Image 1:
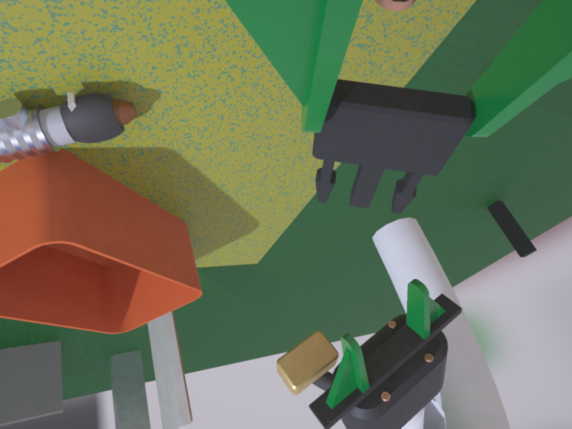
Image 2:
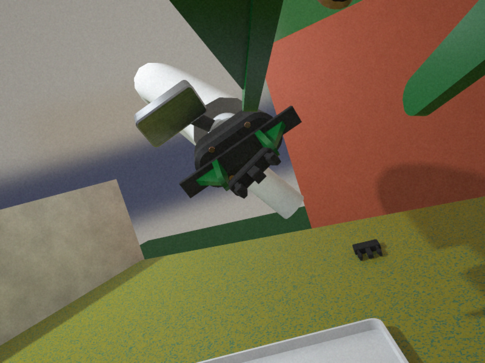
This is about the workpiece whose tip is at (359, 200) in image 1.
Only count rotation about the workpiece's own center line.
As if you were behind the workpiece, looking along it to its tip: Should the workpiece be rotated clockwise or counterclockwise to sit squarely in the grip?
counterclockwise
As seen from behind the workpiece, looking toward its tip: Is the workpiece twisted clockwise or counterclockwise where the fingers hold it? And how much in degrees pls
clockwise, 10 deg
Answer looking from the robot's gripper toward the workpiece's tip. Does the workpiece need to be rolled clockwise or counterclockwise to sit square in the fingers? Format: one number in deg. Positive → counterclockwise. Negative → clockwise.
10
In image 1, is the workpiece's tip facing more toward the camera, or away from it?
away
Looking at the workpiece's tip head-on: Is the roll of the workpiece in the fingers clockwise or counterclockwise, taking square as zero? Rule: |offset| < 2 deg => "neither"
counterclockwise
